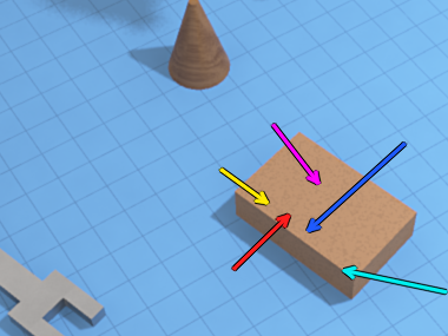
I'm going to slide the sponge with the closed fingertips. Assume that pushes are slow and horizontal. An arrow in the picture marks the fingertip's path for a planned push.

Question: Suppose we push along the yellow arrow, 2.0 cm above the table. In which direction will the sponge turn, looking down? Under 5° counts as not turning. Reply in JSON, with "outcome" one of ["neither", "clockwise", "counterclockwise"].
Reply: {"outcome": "counterclockwise"}
